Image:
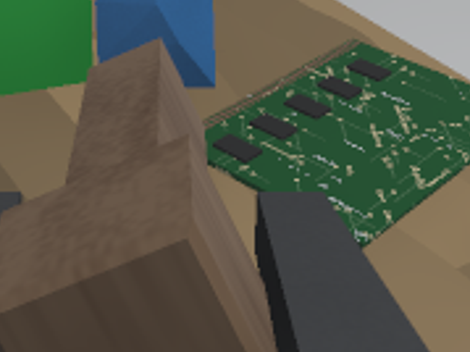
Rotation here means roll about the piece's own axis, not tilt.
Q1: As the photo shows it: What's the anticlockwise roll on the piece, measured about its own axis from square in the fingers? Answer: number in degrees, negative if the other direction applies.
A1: 25

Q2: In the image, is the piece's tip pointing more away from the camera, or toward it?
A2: Away
